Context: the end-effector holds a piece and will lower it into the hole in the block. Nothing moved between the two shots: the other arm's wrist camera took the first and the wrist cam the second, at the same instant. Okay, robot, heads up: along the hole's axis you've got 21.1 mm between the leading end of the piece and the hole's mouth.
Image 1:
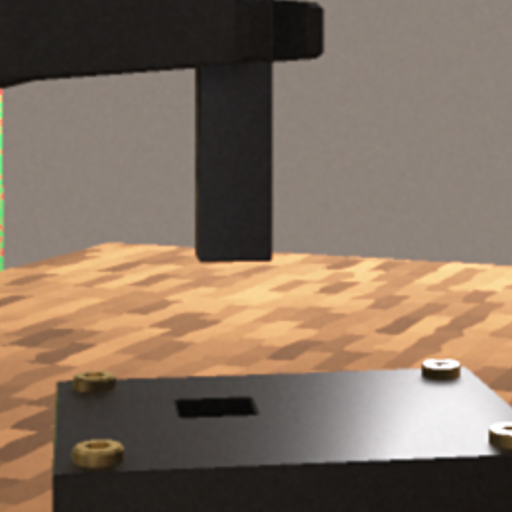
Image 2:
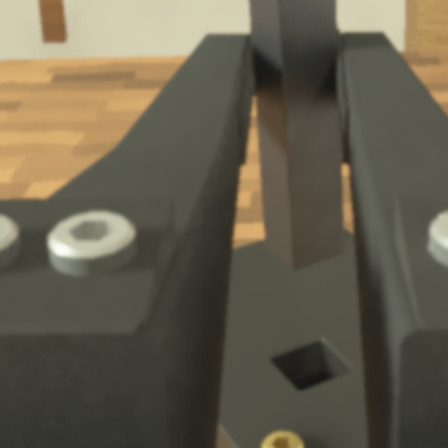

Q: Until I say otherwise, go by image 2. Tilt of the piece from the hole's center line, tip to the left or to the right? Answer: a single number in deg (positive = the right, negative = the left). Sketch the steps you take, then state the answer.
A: Tip at (304, 249)
30 mm back along its center line: (296, 81)
If it were straight, that would be at (301, 80)
The difference has a component of 5.6 px to the left
At about 6.45 px/mm, that's 5.6 / 6.45 = 0.9 mm
Its upper end leans asin(0.9 / 30) = 2° that way, so its tip points to the right
Answer: 2
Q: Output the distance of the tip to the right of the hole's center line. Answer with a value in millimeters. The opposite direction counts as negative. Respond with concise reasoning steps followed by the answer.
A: Tip at (304, 249), hole at (310, 363)
Gap along the axis ≈ 21.1 mm
Pushed straight in, it lands at (306, 355)
Its miss has a component of 4.3 px to the left
Scale that way ≈ 5.81 px/mm
Offset = 4.3 / 5.81 = 0.7 mm
Answer: -0.7
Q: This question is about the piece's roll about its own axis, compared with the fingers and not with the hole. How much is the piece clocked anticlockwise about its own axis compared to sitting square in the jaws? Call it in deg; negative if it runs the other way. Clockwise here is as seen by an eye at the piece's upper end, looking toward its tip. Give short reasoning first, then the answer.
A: Across its tip, its midline runs from (278, 258) to (330, 240)
Square in the fingers, that would run from (274, 250) to (334, 247)
So it's rolled about 30° anticlockwise
Answer: 30
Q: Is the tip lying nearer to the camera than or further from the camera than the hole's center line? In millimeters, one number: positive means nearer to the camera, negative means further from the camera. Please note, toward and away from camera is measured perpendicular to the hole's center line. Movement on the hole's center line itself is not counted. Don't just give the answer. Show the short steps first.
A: Image 2: tip at (304, 249), hole at (310, 363)
Image 1: tip at (232, 258), hole at (216, 407)
Let g be the gap along the axis, d the offset away from image 2's camera, and s the offset to the right in image 2
s ≈ -0.7 mm
In image 2 it looks 18.2 mm out along the axis: 0.8 g + 0.6 d = 18.2
In image 1 it looks 2.2 mm across the axis (right is positive): 0.9 d - 0.43 s = 2.2
Solving: g = 21.2 mm, d = 2.1 mm
Answer: -2.1
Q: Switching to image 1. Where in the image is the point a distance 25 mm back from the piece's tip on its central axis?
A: (233, 78)
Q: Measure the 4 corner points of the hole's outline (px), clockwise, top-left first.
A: (176, 399), (249, 397), (258, 414), (180, 417)
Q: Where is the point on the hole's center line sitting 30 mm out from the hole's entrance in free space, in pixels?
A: (216, 194)
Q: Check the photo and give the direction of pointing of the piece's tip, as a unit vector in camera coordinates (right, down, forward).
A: [-0.01, 1.00, 0.05]
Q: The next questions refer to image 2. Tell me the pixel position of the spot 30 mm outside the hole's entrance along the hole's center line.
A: (308, 207)
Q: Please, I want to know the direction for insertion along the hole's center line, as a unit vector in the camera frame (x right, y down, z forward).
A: [0.01, 0.94, 0.35]
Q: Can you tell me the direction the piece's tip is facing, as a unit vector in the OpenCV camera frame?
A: [0.04, 0.93, 0.37]
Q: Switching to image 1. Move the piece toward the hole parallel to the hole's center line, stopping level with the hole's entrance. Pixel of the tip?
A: (232, 407)
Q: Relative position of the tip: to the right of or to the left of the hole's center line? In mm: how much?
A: right, 2.2 mm
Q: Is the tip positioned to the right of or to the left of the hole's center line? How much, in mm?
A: right, 2.2 mm
